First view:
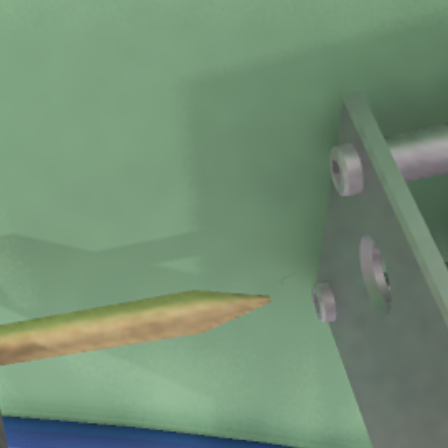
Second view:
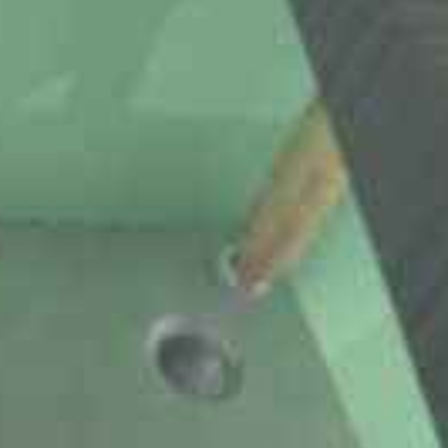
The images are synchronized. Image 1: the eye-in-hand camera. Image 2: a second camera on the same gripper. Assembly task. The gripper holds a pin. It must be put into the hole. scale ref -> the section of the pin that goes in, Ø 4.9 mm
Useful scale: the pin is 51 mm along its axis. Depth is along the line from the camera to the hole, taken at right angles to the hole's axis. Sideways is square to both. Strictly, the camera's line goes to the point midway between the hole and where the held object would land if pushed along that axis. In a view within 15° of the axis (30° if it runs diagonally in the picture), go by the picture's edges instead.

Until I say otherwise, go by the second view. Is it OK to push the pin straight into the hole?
Yes. It's lined up and straight, so slide it straight in.
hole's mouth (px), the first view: (374, 275)
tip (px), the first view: (269, 299)
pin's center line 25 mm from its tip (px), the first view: (45, 337)
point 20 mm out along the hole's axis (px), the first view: (178, 309)
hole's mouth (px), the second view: (195, 356)
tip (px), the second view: (238, 294)
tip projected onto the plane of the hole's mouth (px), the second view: (198, 363)
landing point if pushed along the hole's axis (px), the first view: (377, 280)
